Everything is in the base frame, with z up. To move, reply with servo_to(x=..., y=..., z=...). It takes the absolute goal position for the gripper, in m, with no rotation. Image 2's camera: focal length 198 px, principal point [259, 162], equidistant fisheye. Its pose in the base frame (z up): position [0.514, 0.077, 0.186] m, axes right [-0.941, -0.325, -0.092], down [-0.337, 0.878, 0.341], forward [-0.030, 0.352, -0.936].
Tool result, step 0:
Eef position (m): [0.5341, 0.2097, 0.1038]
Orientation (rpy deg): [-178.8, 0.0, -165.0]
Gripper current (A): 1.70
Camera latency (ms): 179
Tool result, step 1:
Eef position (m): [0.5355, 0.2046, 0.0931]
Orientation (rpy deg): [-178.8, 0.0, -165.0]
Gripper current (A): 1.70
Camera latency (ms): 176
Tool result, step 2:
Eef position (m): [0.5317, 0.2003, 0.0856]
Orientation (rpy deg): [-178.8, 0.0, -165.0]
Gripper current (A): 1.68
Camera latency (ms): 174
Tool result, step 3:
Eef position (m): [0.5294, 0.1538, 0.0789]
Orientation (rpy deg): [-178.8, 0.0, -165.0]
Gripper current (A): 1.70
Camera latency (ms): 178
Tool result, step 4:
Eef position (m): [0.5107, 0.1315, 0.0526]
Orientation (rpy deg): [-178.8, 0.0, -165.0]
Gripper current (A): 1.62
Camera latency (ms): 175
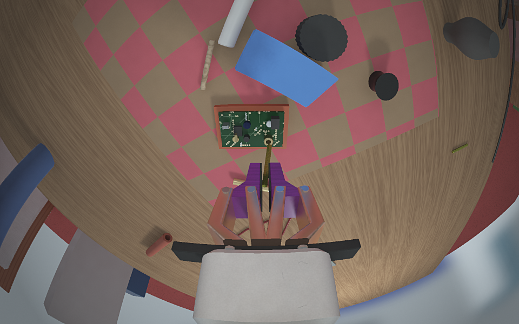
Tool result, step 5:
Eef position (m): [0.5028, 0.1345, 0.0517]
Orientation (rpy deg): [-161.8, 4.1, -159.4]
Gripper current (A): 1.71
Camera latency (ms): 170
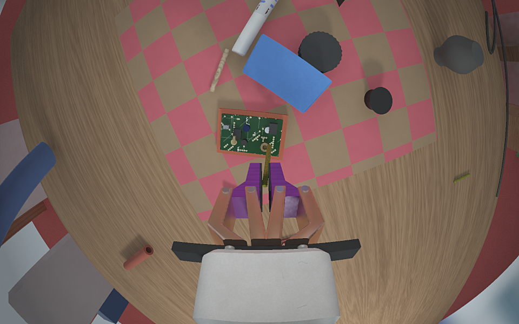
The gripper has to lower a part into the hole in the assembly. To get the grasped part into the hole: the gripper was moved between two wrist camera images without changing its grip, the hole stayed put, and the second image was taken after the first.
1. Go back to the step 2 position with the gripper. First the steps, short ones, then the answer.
Now at [0.5028, 0.1345, 0.0517]
Move by [0.0289, 0.0658, 0.0339]
x: 0.5028 + 0.0289 = 0.5317
y: 0.1345 + 0.0658 = 0.2003
z: 0.0517 + 0.0339 = 0.0856
Answer: servo_to(x=0.5317, y=0.2003, z=0.0856)
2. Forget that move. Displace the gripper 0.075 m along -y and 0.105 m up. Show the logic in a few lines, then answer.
Now at [0.5028, 0.1345, 0.0517]
Move by [0.0000, -0.0750, 0.1050]
x: 0.5028 + 0.0000 = 0.5028
y: 0.1345 - 0.0750 = 0.0595
z: 0.0517 + 0.1050 = 0.1567
Answer: servo_to(x=0.5028, y=0.0595, z=0.1567)
